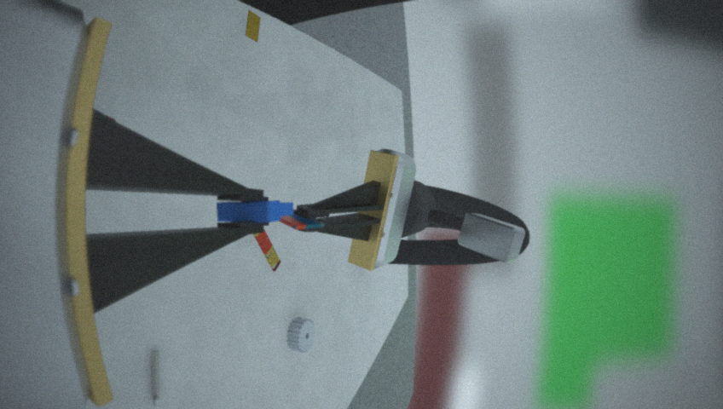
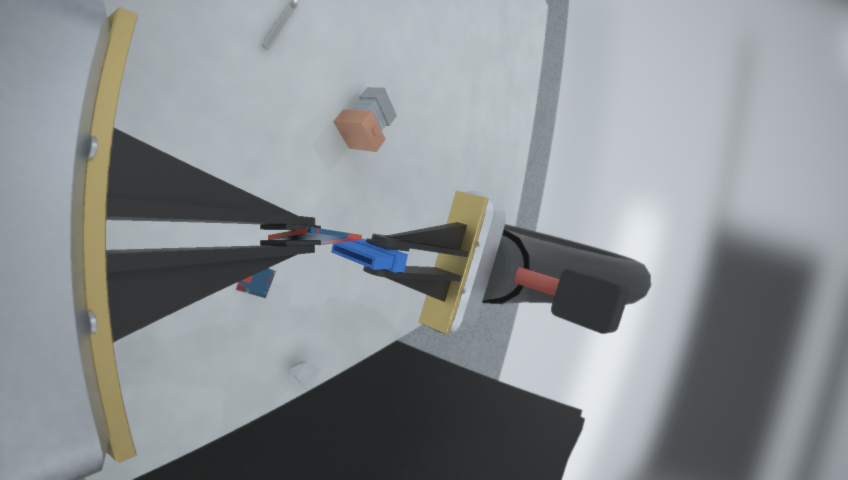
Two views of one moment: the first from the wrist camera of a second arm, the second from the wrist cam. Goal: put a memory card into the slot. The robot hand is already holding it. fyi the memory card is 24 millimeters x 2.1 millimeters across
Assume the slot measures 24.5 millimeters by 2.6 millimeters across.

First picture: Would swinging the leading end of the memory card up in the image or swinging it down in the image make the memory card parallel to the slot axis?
down
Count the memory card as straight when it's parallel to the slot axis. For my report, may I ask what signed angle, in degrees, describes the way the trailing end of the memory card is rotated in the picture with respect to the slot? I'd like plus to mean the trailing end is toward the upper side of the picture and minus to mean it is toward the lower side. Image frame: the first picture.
-5°
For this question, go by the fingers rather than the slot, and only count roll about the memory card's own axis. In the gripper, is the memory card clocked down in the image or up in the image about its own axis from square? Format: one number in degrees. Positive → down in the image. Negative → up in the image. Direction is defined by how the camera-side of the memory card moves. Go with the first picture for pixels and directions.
7
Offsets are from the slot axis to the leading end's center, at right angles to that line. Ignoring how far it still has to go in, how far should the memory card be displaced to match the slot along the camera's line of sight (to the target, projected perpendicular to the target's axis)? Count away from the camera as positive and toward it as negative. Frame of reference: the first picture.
-2 mm
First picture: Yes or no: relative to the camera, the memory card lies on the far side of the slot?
Yes
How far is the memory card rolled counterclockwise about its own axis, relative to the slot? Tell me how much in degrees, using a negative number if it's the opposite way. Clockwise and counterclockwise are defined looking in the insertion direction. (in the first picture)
22
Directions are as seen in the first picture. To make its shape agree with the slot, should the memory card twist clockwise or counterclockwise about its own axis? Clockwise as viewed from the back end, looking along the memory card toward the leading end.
clockwise
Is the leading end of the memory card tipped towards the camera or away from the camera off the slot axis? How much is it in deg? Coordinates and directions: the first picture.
away, 3°
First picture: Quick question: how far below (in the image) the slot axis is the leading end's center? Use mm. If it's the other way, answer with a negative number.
6
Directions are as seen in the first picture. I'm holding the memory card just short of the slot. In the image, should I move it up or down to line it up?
up
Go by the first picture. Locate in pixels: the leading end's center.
(278, 219)
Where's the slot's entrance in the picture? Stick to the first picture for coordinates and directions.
(270, 208)
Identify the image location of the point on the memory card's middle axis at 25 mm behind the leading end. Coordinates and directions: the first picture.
(303, 218)
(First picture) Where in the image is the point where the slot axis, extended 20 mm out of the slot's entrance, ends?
(289, 205)
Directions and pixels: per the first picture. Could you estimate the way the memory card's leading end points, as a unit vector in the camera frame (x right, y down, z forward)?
[-0.38, -0.01, -0.93]
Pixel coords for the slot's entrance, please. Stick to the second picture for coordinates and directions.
(352, 254)
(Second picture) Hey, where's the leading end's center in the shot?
(340, 240)
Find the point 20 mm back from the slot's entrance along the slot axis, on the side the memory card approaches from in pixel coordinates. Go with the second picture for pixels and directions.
(321, 254)
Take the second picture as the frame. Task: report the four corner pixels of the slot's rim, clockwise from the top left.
(334, 244), (372, 259), (371, 265), (333, 250)
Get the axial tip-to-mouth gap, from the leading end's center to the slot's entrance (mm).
9 mm
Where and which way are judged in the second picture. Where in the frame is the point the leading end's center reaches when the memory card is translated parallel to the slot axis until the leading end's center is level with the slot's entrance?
(353, 240)
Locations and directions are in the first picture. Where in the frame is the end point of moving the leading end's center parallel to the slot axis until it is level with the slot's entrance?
(269, 220)
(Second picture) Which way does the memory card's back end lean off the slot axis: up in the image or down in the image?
up
